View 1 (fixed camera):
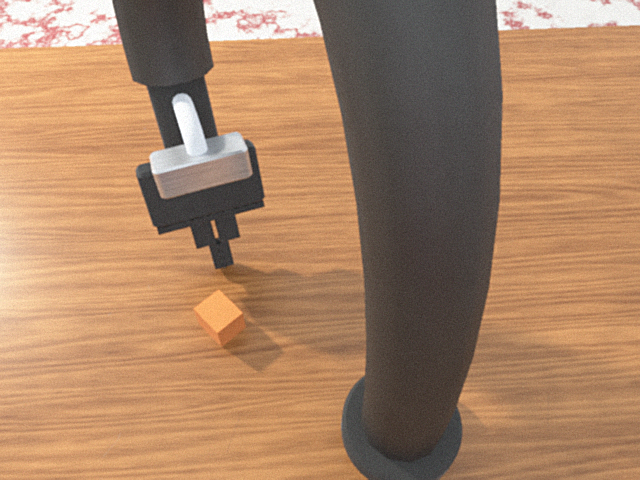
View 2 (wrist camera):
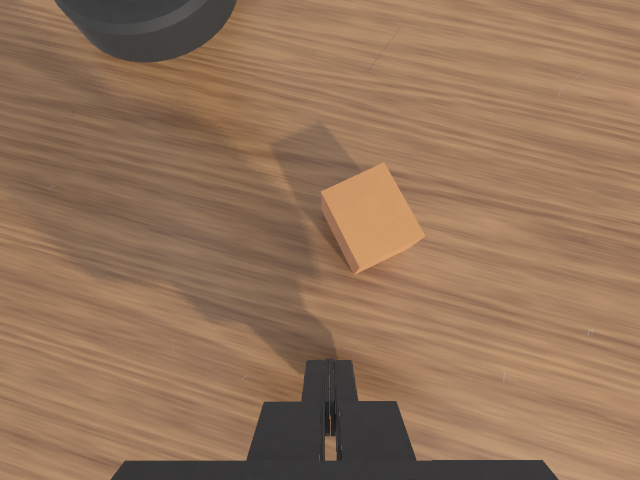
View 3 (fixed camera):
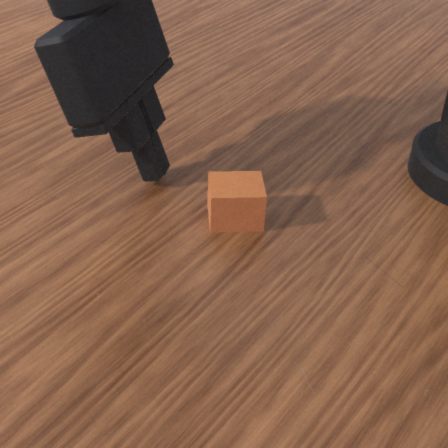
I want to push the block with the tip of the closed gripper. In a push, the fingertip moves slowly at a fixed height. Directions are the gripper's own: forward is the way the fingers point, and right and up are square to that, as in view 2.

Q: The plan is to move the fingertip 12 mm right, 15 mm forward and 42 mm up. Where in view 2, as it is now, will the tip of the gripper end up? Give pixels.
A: (356, 260)

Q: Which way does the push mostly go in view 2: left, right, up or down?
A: up

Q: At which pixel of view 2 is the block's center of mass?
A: (368, 222)

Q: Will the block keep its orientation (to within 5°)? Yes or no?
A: Yes

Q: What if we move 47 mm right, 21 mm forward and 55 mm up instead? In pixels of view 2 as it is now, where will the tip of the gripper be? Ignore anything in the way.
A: (434, 227)
